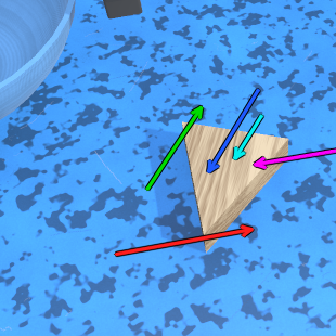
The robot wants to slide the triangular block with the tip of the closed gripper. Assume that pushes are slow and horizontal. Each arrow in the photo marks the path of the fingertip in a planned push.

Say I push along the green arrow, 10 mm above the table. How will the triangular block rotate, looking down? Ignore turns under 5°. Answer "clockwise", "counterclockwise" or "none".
clockwise
